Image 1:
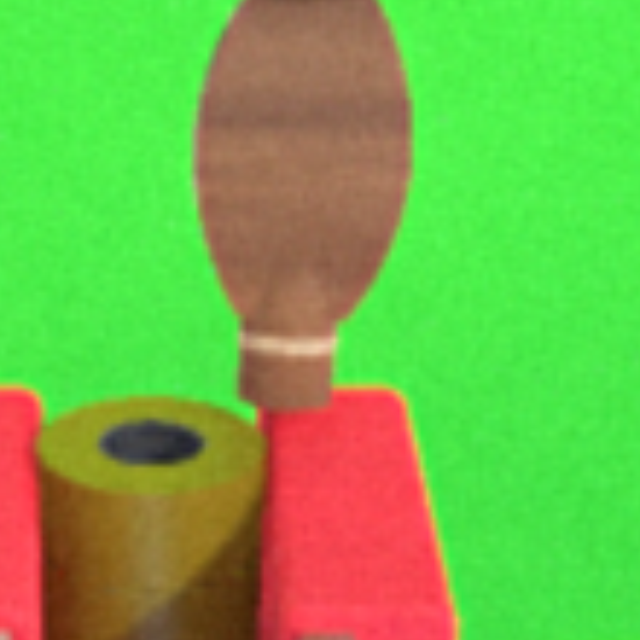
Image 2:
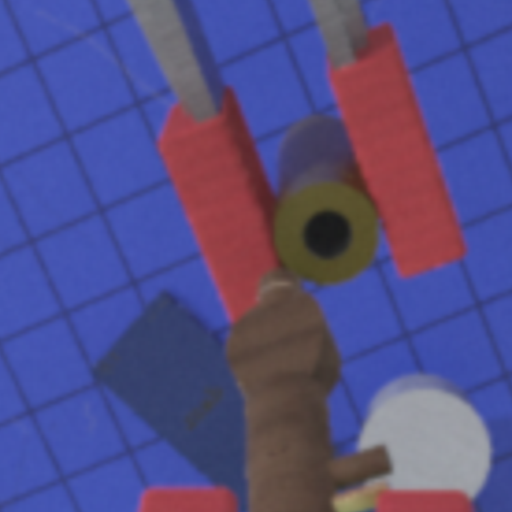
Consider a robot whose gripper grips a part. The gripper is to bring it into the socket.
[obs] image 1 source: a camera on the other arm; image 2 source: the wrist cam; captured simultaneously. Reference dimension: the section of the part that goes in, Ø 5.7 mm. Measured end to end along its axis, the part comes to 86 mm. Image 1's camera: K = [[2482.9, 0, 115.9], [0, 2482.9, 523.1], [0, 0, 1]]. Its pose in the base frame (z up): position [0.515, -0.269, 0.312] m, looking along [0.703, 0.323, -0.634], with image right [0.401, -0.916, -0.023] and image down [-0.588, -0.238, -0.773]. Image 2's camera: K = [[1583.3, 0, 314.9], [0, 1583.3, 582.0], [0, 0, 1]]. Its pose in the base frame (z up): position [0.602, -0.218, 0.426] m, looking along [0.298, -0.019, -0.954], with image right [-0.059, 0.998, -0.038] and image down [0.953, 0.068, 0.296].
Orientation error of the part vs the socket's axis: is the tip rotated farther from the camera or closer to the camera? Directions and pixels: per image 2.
closer

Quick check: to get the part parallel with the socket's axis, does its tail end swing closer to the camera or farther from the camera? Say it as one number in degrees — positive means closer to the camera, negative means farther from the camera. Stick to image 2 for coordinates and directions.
15

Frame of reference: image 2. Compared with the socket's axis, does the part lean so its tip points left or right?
left

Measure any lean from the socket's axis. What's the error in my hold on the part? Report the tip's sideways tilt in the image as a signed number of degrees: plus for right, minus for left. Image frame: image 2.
-2°

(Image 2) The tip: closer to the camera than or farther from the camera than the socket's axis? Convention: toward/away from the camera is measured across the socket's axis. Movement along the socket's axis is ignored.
farther

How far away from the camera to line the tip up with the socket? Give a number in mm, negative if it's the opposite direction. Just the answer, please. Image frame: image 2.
-6.2

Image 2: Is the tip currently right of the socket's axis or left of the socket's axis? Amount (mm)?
6.1 mm left
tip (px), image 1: (282, 402)
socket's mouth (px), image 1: (151, 443)
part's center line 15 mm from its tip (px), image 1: (300, 148)
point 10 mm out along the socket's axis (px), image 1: (152, 282)
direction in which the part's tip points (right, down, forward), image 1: [-0.05, 0.97, 0.22]
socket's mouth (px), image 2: (327, 235)
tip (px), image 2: (279, 286)
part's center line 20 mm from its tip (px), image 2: (285, 380)
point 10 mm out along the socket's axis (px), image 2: (329, 259)
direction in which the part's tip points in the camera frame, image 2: [-0.05, -0.69, 0.72]
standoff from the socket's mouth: 0.8 mm
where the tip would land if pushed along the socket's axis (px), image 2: (280, 284)
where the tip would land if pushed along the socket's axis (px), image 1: (282, 415)

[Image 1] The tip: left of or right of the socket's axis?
right

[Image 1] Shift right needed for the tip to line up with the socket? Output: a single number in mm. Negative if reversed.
-7.7
